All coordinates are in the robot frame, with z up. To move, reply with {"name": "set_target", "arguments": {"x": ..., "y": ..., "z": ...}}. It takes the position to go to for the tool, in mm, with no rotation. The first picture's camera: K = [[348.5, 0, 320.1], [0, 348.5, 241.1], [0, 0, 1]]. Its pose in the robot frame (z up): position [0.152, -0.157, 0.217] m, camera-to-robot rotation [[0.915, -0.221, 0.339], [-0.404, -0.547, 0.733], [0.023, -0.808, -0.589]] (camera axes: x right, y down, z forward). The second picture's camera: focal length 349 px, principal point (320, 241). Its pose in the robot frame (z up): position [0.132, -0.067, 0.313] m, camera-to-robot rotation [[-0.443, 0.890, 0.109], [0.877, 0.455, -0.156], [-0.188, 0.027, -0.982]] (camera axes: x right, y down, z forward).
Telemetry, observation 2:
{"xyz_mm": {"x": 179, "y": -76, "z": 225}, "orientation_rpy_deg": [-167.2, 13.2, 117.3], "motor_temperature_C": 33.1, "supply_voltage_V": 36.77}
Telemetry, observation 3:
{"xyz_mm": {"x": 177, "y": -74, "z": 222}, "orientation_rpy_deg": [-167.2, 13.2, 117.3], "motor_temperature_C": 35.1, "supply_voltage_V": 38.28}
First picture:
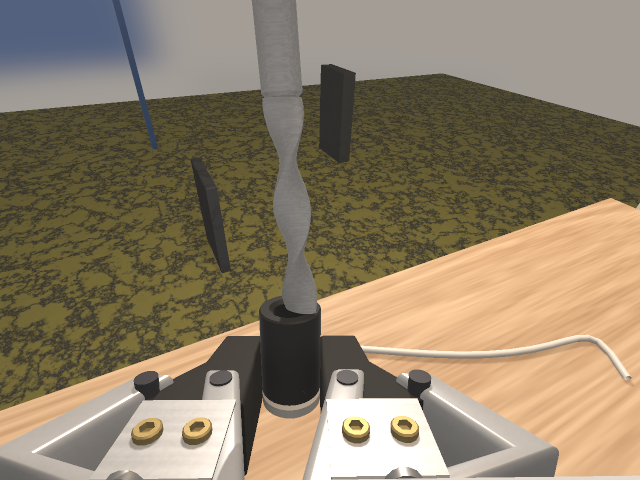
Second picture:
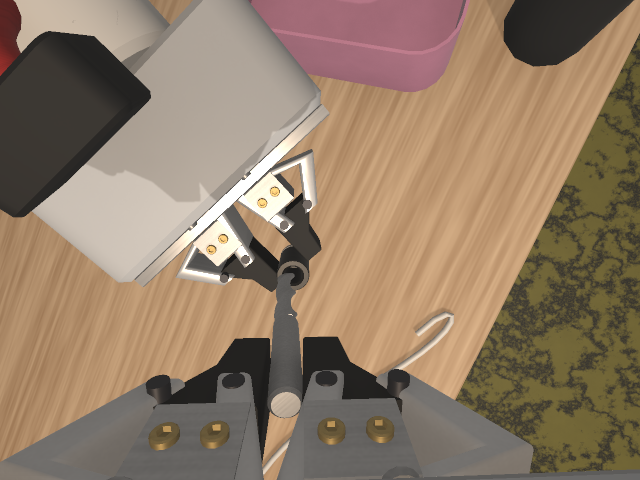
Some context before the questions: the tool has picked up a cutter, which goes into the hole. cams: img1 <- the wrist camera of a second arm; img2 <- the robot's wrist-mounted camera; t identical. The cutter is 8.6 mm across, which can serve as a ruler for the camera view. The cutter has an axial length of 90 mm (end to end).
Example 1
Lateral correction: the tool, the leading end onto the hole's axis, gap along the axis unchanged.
{"name": "set_target", "arguments": {"x": 175, "y": -71, "z": 221}}

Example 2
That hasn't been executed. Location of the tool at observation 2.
{"x": 179, "y": -76, "z": 225}
